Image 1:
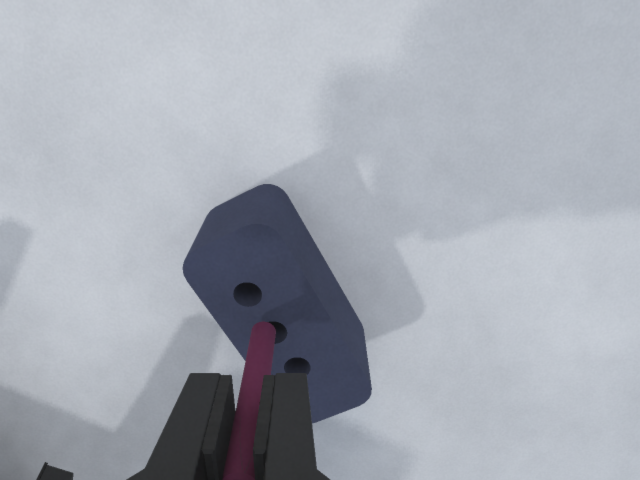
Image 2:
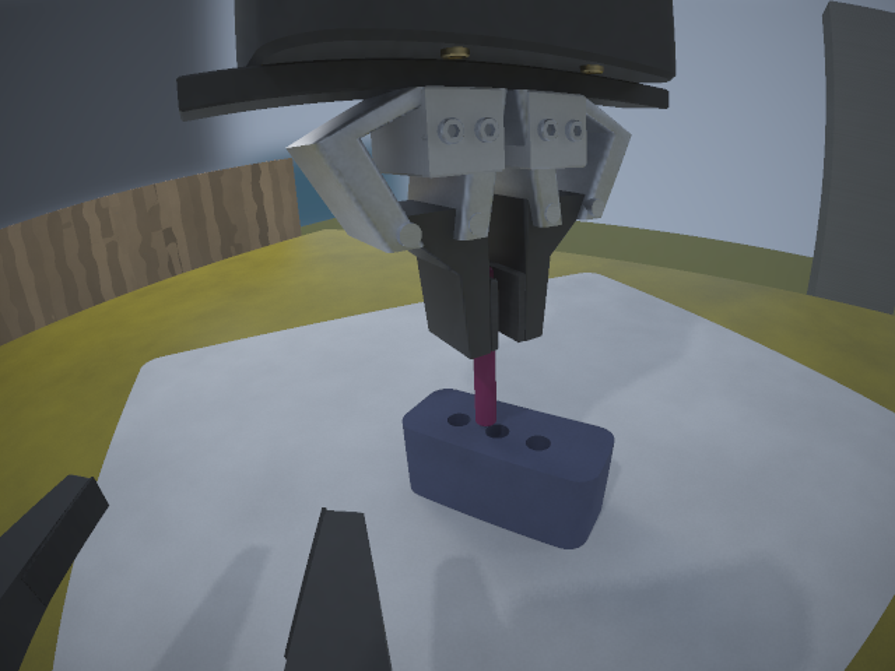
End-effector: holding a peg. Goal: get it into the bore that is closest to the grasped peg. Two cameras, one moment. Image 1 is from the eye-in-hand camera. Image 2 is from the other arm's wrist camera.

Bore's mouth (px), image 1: (273, 332)
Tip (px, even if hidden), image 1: (264, 330)
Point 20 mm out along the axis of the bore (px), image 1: (265, 389)
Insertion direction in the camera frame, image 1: [0.00, -0.44, 0.90]
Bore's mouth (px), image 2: (497, 431)
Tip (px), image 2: (486, 422)
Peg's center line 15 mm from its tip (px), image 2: (484, 375)
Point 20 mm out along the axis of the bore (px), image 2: (497, 368)
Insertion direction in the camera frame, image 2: [0.05, 0.91, 0.41]
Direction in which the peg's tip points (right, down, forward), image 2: [0.06, 0.92, 0.39]
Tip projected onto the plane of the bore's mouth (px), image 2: (486, 429)
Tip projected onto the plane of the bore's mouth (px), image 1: (264, 324)

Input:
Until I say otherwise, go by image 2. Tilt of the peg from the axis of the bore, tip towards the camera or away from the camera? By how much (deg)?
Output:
1 degree towards

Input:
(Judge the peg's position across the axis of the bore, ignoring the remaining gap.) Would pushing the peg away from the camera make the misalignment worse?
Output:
Yes

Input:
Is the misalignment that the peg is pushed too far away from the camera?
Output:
Yes

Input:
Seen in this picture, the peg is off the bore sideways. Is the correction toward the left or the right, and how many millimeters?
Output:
Toward the right, 3 mm

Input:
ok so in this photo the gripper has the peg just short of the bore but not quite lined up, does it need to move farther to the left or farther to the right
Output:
farther to the right

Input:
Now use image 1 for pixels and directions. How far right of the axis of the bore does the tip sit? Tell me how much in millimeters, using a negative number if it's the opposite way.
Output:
-2

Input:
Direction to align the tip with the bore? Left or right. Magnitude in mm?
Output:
2 mm right

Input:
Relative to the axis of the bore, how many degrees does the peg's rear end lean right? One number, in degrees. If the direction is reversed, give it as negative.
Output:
0
